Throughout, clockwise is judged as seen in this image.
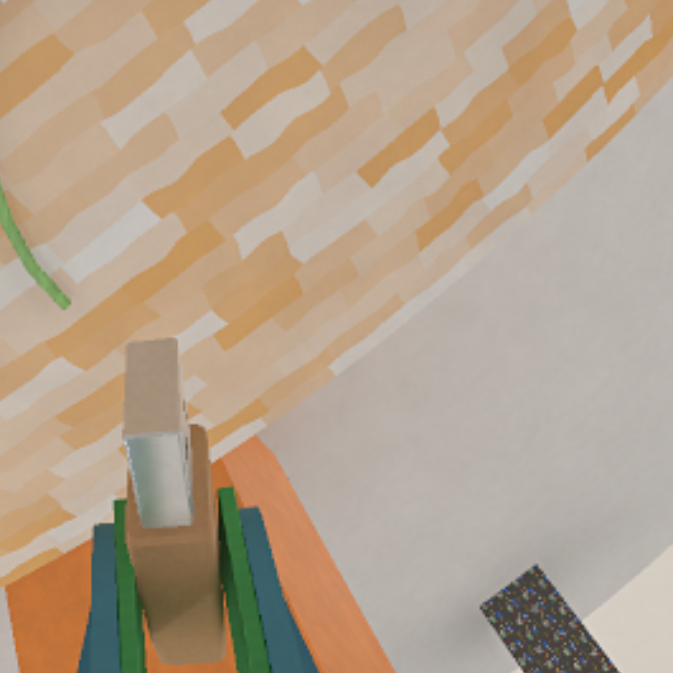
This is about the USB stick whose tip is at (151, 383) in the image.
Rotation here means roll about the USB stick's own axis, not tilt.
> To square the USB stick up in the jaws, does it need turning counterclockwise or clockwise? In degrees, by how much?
4° counterclockwise
